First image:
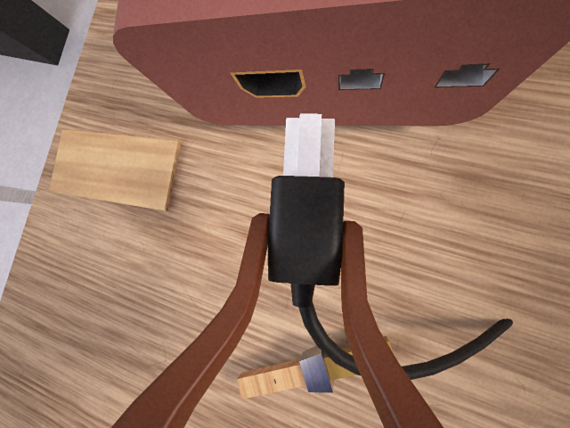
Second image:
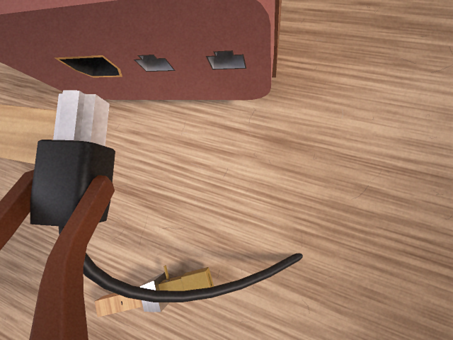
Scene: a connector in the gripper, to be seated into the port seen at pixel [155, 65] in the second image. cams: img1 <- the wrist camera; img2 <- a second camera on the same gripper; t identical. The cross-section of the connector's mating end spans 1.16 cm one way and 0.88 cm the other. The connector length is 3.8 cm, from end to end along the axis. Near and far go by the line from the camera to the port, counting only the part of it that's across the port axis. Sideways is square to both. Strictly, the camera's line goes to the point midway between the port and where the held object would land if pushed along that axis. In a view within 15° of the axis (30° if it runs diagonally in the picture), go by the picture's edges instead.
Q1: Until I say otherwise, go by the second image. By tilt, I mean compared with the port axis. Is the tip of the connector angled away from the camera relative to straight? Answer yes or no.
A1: yes
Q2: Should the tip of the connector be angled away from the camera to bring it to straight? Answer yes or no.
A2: no
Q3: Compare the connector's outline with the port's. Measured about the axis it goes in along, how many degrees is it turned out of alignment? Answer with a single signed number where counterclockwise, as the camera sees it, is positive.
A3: -9.0 degrees
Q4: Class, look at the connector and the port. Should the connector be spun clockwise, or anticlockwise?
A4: anticlockwise
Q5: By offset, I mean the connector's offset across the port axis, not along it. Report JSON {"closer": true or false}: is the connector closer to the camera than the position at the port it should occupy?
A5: {"closer": true}
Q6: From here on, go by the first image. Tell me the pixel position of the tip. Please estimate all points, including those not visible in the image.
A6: (309,123)
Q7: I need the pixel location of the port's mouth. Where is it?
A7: (360,82)
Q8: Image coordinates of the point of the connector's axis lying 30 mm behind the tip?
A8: (304,243)
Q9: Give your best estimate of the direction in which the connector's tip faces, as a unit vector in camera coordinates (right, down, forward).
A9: [0.05, -1.00, 0.08]
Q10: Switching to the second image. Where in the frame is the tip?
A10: (85,98)
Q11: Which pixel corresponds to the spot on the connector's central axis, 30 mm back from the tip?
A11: (74,193)
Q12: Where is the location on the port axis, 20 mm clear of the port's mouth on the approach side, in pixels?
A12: (148,115)
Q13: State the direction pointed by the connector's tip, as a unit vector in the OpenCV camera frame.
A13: [0.05, -1.00, 0.08]
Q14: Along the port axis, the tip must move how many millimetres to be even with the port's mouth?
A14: 20.5 mm
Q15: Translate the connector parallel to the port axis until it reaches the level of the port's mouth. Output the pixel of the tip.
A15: (94,36)
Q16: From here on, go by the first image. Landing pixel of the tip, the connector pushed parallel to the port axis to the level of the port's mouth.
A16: (317,46)
